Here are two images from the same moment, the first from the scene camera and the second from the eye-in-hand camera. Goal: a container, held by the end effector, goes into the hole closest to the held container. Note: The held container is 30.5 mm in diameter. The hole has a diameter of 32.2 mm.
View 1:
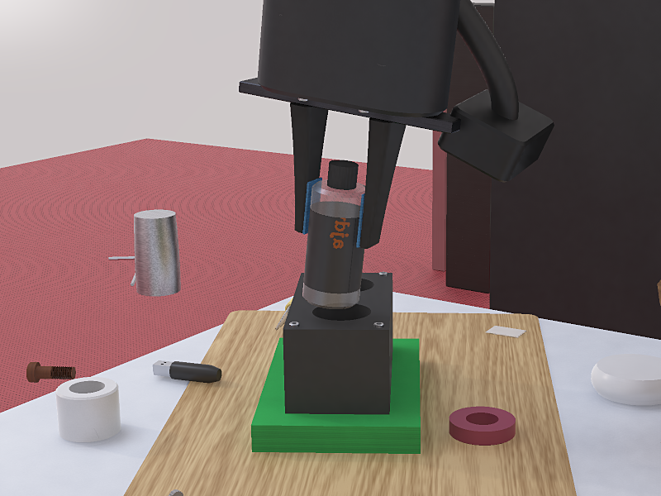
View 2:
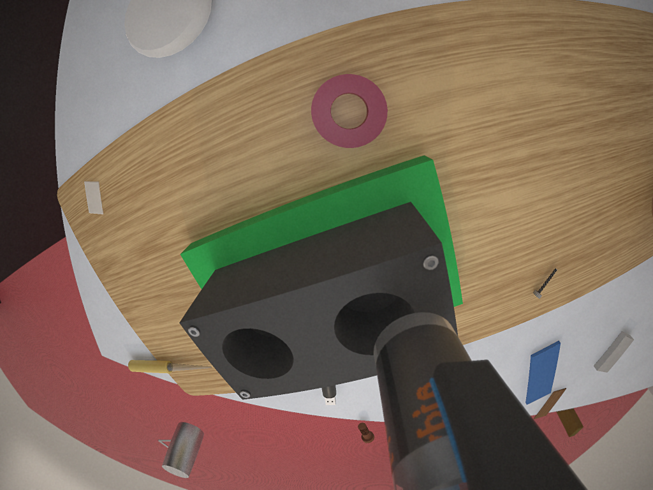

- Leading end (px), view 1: [330, 300]
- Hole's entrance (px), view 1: [341, 311]
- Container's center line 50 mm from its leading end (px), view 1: [339, 210]
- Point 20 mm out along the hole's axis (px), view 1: [341, 276]
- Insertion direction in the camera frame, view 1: [0.02, 0.97, 0.25]
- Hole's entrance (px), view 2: [375, 326]
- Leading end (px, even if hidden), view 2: [414, 344]
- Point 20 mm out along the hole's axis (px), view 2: [381, 365]
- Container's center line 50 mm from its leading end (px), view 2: [453, 461]
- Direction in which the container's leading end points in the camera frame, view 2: [0.04, -0.31, 0.95]
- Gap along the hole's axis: 10.1 mm
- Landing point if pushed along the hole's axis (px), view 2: [409, 327]
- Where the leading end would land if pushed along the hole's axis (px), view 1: [330, 318]
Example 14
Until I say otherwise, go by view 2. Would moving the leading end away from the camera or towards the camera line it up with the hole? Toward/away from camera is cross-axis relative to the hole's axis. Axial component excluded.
Towards
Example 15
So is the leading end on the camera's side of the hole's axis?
No
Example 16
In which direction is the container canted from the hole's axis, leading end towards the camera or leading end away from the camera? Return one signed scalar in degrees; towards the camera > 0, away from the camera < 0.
-7
